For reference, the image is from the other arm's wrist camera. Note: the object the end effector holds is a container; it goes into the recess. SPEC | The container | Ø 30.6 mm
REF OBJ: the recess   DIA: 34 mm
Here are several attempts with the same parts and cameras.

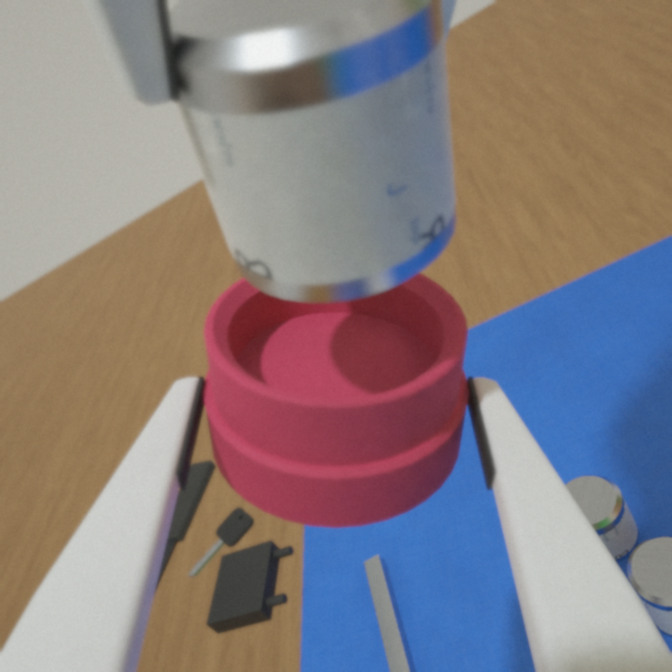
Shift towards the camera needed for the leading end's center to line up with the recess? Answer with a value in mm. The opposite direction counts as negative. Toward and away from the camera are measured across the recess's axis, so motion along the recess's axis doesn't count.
-3
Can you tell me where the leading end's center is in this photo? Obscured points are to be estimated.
(344, 239)
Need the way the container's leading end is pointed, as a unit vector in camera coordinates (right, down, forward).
[0.19, 0.71, 0.68]

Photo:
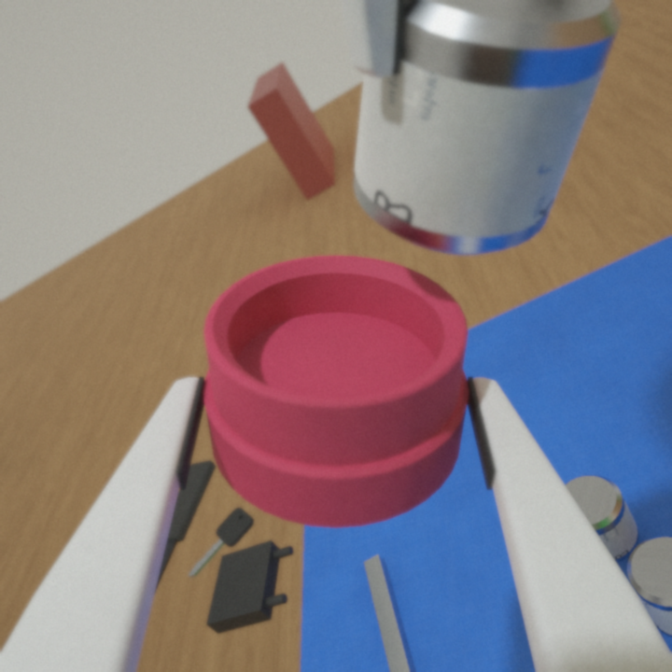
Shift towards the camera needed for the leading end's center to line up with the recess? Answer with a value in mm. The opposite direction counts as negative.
14
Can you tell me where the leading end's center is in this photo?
(448, 201)
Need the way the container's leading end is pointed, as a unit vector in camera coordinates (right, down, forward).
[-0.07, 0.68, 0.73]

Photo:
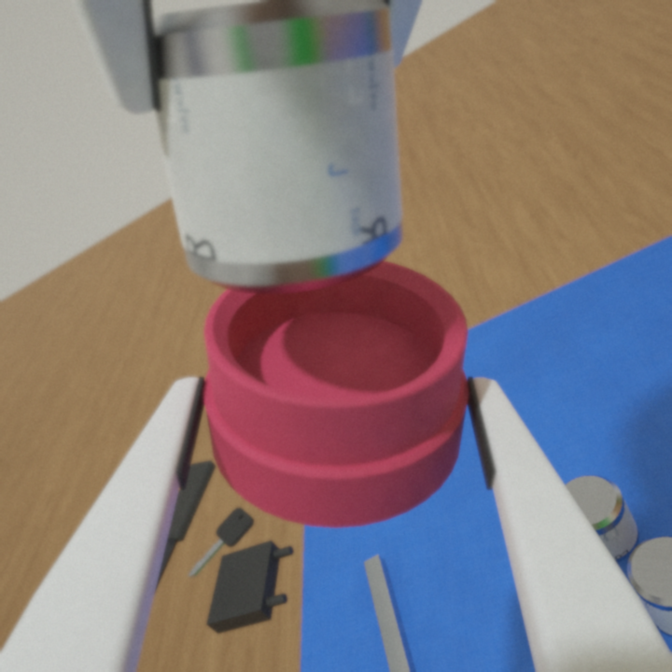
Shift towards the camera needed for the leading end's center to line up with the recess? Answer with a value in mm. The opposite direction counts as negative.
-1
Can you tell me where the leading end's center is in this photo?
(297, 256)
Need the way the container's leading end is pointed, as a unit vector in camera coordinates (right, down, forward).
[0.10, 0.89, 0.45]

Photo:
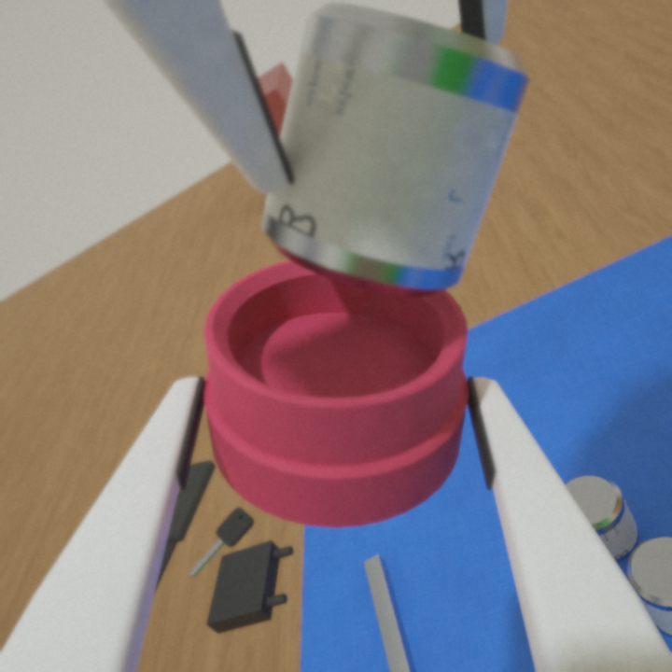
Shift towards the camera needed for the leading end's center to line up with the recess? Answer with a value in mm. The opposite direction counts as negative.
3
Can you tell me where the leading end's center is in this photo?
(357, 261)
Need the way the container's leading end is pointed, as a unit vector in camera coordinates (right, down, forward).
[-0.26, 0.90, 0.36]

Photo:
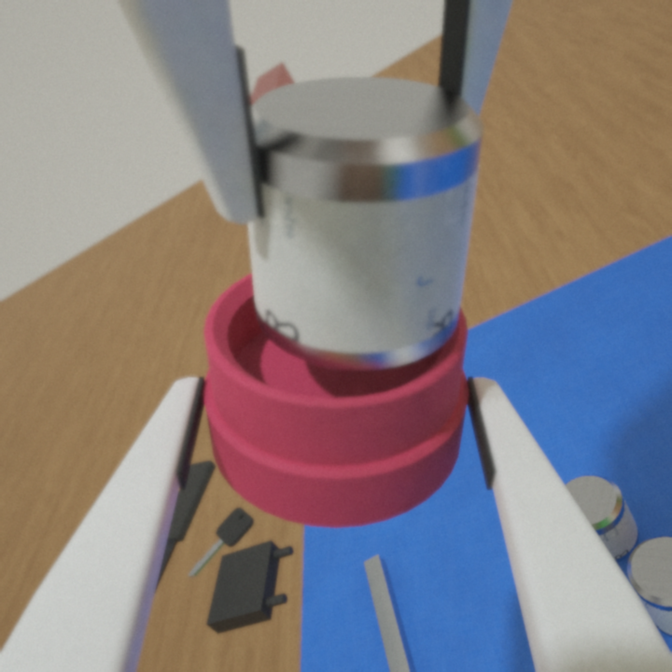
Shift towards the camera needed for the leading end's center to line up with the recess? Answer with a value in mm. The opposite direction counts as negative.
0
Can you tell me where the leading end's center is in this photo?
(356, 317)
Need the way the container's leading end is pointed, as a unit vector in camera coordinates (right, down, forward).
[0.00, 0.81, 0.59]

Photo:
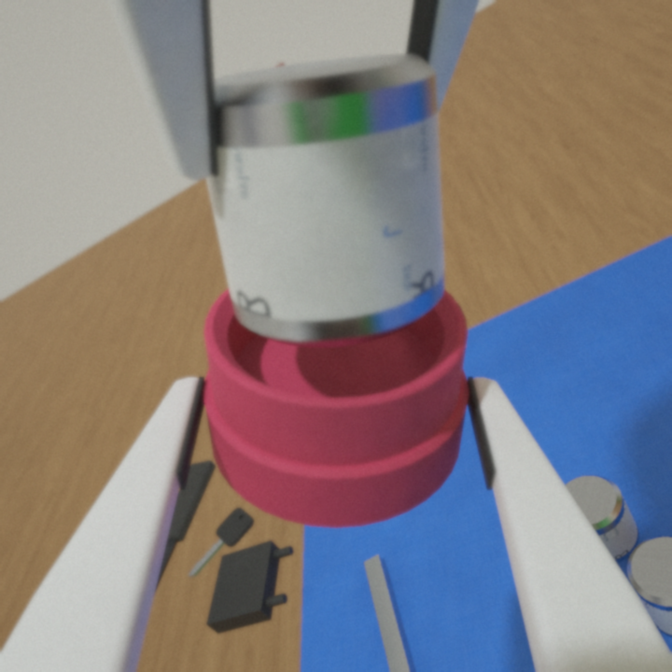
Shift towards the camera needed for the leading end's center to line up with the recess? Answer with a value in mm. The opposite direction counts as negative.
-3
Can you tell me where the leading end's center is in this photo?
(339, 304)
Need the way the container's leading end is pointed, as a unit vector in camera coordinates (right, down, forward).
[0.11, 0.89, 0.45]
